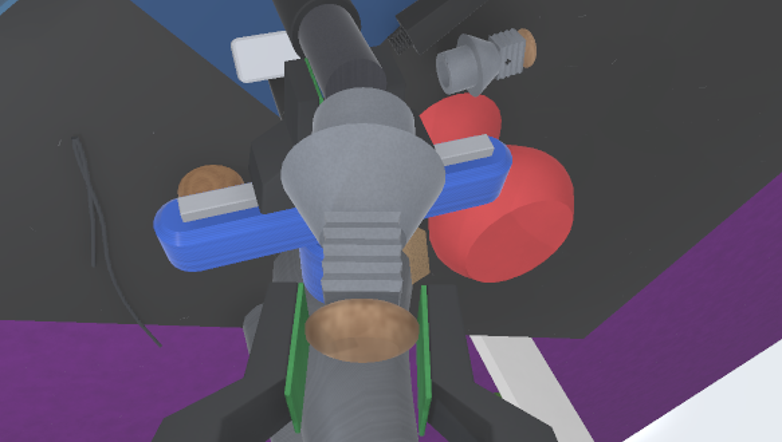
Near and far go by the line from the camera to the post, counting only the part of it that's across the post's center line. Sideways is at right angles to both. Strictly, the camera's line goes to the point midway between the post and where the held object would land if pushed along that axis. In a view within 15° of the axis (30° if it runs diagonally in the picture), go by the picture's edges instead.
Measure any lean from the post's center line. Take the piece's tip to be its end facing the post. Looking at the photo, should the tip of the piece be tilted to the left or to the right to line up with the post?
To the left.
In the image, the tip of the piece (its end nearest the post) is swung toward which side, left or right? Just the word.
right
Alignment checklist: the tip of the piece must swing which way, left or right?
left
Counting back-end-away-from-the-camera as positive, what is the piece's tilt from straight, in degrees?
3 degrees
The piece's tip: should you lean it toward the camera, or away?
away
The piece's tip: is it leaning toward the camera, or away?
toward
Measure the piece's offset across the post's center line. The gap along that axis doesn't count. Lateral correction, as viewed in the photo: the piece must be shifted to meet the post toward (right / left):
Right
